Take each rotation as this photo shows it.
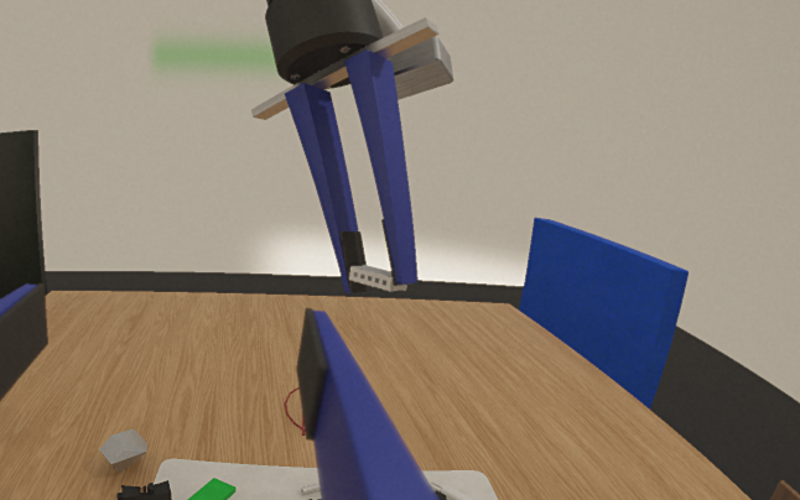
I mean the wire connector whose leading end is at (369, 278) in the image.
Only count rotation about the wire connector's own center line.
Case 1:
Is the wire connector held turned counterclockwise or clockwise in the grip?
clockwise
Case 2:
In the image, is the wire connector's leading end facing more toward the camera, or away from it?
toward
